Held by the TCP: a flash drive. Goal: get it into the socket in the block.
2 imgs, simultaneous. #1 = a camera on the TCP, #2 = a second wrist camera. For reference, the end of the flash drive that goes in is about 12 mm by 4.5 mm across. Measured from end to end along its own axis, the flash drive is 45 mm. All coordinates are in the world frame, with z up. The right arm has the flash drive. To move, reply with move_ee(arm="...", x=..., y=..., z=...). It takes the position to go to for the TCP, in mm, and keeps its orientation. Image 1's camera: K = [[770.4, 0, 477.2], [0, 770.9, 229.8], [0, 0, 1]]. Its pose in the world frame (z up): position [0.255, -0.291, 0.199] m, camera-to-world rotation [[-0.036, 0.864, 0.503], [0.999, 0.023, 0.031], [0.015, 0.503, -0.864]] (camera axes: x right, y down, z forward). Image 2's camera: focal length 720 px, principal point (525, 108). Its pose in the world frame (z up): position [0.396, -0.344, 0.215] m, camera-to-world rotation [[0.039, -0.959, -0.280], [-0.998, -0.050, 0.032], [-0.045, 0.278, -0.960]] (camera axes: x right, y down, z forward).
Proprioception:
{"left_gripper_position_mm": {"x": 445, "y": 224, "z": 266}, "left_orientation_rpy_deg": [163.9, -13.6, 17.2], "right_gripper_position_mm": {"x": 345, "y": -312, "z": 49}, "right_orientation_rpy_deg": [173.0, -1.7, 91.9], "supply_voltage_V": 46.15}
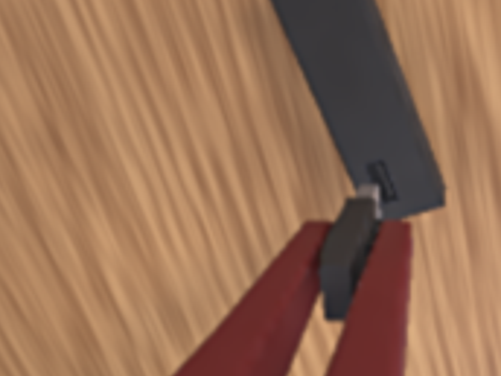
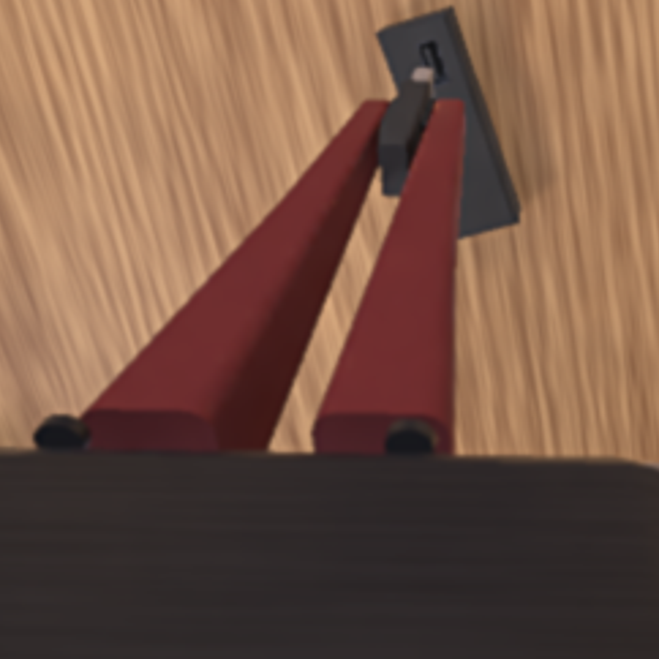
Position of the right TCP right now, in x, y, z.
{"x": 345, "y": -312, "z": 49}
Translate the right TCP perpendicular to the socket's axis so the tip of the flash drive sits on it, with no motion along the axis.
move_ee(arm="right", x=348, y=-311, z=49)
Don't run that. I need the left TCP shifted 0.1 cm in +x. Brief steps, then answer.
Now at {"x": 445, "y": 224, "z": 266}
Move by {"x": 1, "y": 0, "z": 0}
x: 445 + 1 = 446
y: 224 + 0 = 224
z: 266 + 0 = 266
=> move_ee(arm="left", x=446, y=224, z=266)
